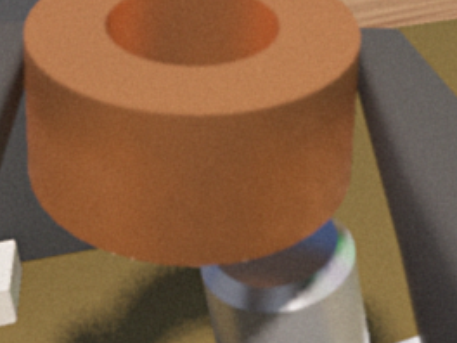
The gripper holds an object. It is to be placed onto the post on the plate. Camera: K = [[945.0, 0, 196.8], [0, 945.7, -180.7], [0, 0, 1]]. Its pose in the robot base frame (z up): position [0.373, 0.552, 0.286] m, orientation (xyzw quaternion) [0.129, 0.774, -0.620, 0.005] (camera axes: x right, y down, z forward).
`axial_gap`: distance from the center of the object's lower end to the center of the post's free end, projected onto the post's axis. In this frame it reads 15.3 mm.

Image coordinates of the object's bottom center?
[190, 154]
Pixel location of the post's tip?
[274, 241]
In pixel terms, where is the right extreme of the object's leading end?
[346, 149]
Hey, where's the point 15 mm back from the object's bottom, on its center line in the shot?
[191, 52]
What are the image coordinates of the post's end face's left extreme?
[213, 253]
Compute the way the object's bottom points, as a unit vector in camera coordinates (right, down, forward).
[-0.02, 0.97, 0.26]
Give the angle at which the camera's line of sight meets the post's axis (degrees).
52 degrees
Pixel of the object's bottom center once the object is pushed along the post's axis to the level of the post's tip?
[209, 252]
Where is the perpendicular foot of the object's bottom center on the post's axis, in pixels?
[257, 142]
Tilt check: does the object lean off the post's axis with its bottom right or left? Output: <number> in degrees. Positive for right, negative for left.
-10
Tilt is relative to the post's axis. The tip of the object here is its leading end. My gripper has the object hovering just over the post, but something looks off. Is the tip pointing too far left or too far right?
Too far left.
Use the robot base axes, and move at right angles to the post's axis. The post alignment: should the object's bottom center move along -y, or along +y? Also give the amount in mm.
+y, 1.5 mm
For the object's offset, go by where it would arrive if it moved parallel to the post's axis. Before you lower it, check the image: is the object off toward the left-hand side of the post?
Yes
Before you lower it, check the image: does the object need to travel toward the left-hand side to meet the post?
No
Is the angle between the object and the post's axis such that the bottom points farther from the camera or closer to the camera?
farther
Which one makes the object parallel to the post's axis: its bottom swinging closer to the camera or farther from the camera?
closer
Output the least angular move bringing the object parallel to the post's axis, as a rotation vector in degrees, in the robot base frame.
[3, 10, 0]
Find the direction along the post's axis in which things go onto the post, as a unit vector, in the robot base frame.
[0.00, 0.00, -1.00]
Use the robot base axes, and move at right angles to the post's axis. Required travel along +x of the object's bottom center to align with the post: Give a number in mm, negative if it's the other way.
-9.0
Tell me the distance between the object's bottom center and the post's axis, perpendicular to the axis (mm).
9.1 mm
